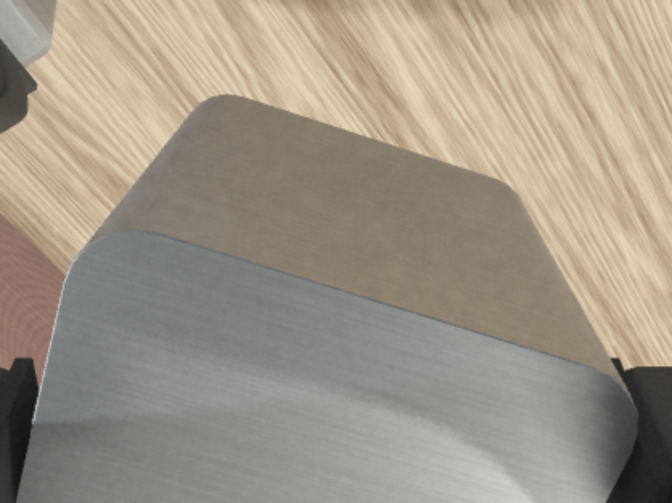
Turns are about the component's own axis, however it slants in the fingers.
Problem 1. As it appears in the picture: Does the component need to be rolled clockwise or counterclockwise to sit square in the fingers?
Counterclockwise
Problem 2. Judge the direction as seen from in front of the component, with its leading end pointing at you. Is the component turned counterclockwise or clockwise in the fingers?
Counterclockwise
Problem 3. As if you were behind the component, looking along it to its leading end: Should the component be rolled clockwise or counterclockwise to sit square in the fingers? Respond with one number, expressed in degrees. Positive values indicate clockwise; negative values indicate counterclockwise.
-18
